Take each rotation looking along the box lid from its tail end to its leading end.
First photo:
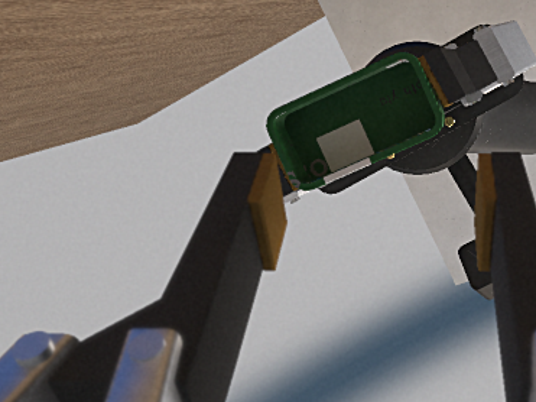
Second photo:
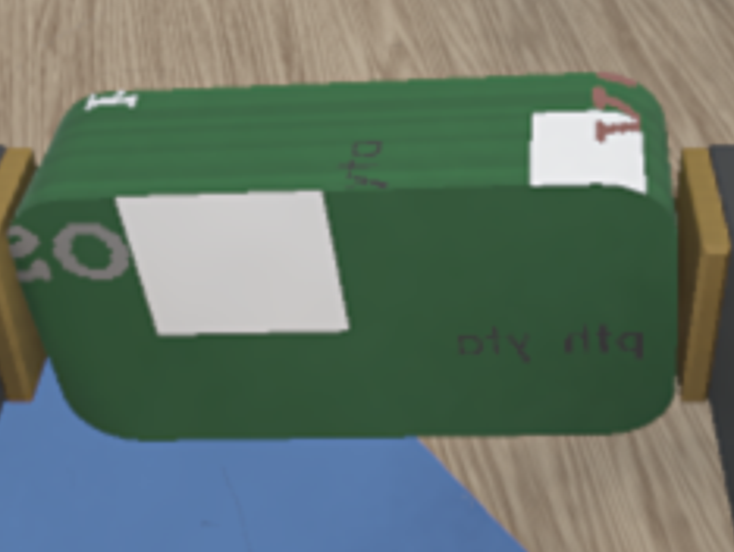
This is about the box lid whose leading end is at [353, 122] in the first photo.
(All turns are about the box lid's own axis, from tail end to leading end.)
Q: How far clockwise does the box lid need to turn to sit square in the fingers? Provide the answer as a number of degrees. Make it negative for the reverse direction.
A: 5
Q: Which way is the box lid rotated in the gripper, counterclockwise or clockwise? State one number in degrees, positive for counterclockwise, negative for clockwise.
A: 5
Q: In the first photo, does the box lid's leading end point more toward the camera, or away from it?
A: toward
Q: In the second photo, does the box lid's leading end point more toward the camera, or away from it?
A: away
